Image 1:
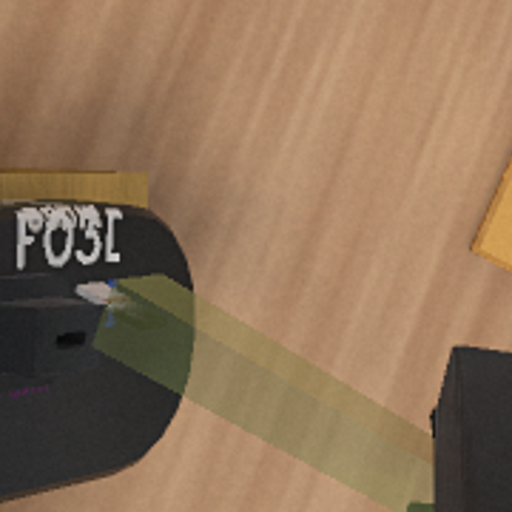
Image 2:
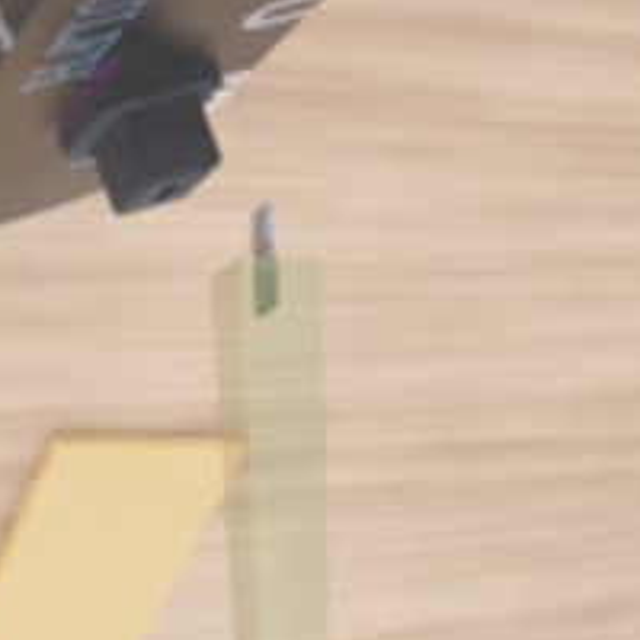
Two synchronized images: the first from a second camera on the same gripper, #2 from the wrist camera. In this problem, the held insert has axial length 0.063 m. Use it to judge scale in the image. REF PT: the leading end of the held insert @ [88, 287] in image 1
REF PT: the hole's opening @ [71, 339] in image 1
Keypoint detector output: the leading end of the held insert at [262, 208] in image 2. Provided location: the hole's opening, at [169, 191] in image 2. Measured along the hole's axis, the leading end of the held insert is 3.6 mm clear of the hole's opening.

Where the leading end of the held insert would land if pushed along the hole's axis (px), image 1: [55, 283]
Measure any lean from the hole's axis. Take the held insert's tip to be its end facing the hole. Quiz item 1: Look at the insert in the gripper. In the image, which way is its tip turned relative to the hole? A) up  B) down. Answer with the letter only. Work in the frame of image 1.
A
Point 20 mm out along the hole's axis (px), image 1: [265, 365]
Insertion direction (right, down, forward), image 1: [-0.88, -0.05, 0.47]
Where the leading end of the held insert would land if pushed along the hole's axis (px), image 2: [244, 162]
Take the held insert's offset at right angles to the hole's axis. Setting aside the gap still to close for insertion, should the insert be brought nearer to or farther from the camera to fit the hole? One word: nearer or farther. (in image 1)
farther
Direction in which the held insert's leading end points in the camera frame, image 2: [-0.04, -0.97, 0.23]
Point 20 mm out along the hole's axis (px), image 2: [268, 454]
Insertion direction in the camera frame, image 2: [-0.35, -0.93, 0.10]
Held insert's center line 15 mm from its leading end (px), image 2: [271, 416]
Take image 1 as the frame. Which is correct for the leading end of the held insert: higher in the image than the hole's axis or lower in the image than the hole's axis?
Higher
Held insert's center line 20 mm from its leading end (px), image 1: [271, 391]
